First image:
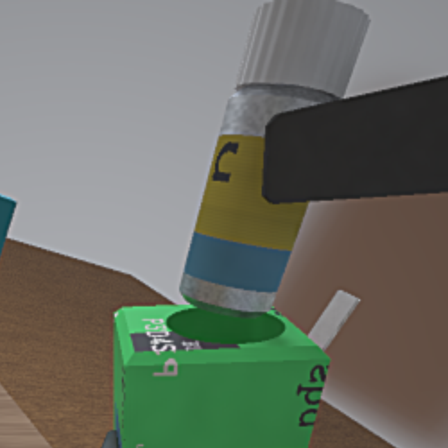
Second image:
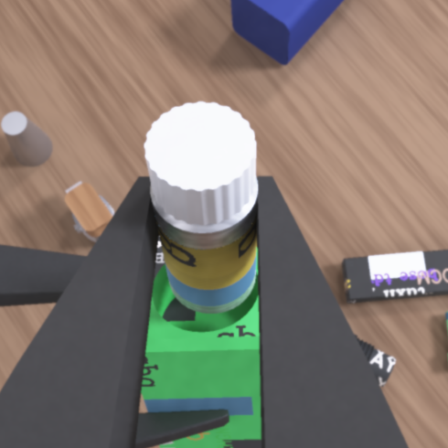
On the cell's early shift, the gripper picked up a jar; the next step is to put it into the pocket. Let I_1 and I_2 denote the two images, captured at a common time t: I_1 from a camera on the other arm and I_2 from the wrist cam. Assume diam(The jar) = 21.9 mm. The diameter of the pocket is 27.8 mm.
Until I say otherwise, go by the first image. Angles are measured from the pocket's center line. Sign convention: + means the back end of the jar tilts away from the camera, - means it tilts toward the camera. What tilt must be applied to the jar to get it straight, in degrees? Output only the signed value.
-6.4

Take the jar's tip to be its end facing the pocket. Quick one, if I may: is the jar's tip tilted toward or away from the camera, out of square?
Toward

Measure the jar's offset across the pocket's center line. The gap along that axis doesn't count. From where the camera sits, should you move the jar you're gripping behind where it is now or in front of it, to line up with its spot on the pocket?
In front

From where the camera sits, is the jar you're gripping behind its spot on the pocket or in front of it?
Behind

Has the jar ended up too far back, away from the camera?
Yes

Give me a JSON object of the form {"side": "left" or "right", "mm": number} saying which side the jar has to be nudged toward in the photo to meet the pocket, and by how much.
{"side": "right", "mm": 1.0}

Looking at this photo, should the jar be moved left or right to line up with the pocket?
It should be moved right.

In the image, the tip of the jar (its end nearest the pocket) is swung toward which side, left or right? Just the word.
left

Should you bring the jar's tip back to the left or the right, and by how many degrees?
The right, 10.1°

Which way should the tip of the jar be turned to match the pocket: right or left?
Right
